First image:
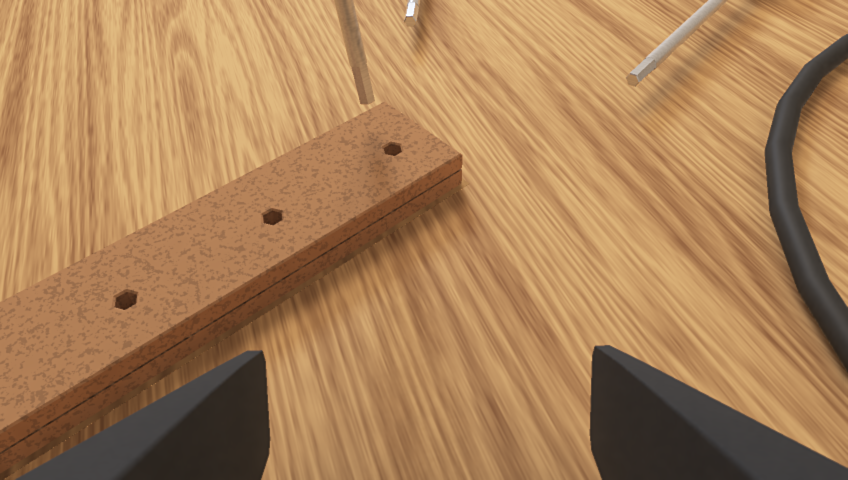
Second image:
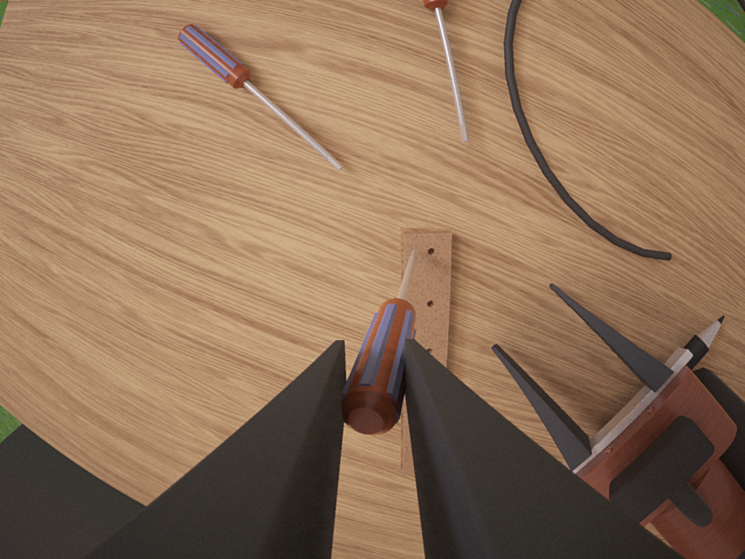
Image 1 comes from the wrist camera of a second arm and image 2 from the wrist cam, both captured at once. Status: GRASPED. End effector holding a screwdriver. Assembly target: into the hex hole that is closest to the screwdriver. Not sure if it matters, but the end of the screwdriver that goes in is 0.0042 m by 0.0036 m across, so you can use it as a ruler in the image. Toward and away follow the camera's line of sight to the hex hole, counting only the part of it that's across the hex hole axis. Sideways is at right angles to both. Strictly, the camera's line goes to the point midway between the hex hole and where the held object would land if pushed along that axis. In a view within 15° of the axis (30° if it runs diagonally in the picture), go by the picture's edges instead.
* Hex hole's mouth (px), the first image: (392, 148)
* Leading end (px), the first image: (367, 101)
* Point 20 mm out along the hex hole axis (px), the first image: (388, 77)
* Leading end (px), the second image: (415, 252)
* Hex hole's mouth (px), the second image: (431, 251)
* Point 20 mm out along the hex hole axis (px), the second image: (436, 260)
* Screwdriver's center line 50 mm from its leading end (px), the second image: (406, 282)
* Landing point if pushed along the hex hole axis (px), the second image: (413, 249)
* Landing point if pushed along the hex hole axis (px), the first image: (369, 125)

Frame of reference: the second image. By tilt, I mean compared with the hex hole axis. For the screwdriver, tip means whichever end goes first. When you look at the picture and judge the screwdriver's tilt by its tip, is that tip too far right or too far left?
The tip is too far right.

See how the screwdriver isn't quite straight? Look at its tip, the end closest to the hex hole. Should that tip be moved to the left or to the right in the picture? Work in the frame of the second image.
Left

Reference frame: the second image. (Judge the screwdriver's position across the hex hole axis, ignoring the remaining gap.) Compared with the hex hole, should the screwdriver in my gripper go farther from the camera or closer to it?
It should go farther from the camera.

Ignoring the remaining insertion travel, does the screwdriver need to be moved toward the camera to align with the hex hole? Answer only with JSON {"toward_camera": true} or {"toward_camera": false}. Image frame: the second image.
{"toward_camera": false}
